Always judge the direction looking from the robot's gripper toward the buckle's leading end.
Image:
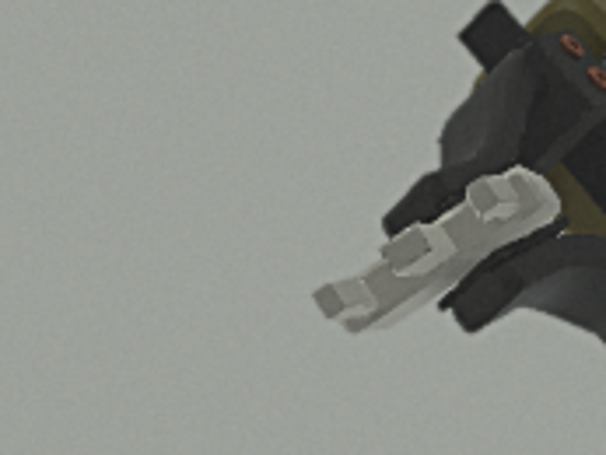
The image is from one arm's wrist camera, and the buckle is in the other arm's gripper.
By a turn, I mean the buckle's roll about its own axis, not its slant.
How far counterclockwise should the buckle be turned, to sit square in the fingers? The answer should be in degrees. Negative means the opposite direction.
-6
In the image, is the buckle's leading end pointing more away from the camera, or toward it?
Toward
